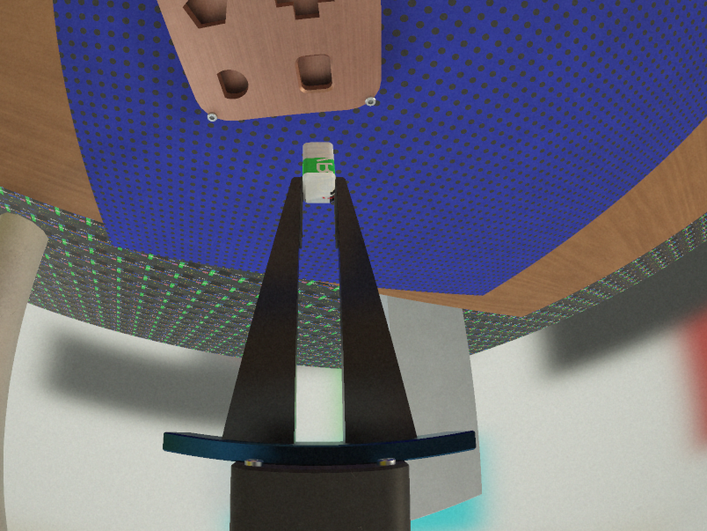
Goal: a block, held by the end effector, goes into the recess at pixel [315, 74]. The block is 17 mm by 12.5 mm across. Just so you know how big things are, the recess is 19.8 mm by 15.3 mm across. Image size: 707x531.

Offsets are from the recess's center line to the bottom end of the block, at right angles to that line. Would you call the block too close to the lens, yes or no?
No

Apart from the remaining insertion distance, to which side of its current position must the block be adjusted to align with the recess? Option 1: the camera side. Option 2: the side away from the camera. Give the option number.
1

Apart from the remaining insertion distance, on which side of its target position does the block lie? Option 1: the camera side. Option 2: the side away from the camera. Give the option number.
2

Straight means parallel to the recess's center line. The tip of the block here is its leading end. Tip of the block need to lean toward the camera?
Yes

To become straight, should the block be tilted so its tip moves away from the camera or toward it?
It should be tilted so its tip moves toward the camera.

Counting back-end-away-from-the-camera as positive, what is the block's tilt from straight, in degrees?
-6 degrees

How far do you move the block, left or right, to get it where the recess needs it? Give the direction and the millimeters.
1 mm left

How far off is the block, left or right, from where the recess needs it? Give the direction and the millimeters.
1 mm right

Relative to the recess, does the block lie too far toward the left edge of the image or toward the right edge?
It lies too far toward the right edge.

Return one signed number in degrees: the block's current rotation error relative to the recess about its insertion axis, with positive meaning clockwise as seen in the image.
6

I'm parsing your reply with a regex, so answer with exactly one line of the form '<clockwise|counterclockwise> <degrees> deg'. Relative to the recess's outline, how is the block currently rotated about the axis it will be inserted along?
clockwise 6 deg

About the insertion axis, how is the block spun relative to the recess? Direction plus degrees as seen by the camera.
CW 6°
